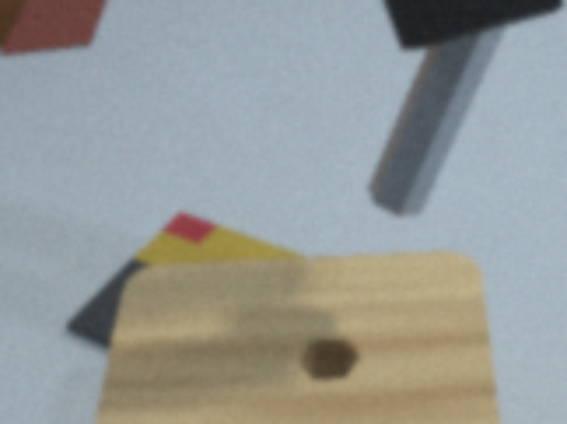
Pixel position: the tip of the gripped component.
(392, 203)

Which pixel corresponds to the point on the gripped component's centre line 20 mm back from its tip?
(454, 64)

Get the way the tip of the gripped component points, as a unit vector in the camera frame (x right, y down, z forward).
[-0.39, 0.80, 0.45]

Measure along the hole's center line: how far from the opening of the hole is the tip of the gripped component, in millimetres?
18.7 mm

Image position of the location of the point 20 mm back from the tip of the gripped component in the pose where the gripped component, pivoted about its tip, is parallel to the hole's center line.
(386, 68)

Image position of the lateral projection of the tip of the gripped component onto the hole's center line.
(315, 252)

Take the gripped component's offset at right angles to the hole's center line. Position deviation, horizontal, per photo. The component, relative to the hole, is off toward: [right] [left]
Right

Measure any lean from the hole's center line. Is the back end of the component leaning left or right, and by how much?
Right, 24.4°

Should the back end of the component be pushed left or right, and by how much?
Left, 24.4°

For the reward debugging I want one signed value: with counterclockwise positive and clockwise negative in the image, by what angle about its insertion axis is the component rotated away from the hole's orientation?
-22.4°

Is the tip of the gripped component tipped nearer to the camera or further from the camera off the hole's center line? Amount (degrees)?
Nearer, 11.2°

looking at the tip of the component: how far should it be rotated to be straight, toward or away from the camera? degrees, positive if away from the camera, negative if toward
+11.2°

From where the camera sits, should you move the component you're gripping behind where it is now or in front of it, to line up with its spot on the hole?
In front

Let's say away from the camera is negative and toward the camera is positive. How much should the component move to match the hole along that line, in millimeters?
+8.0 mm
